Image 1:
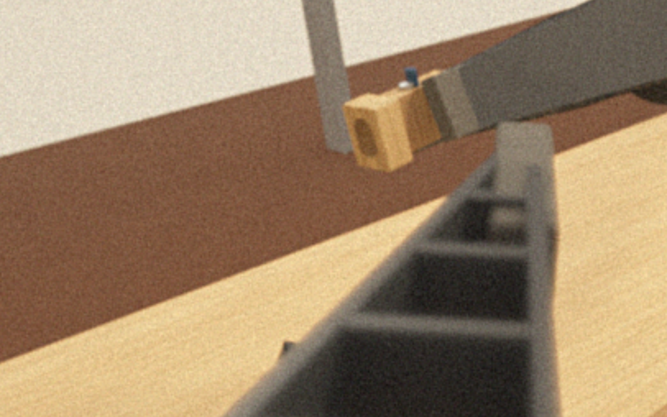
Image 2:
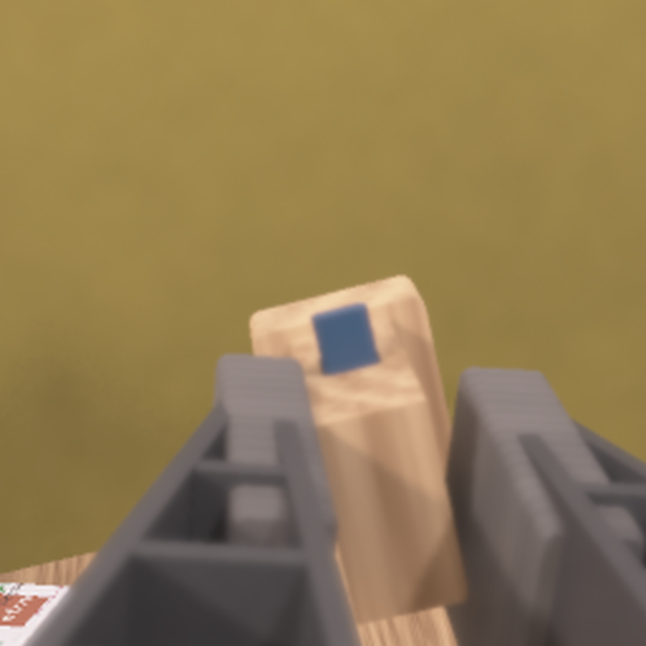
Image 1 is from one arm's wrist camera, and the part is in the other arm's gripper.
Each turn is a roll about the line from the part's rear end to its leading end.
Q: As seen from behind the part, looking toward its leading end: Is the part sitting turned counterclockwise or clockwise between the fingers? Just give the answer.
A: Counterclockwise
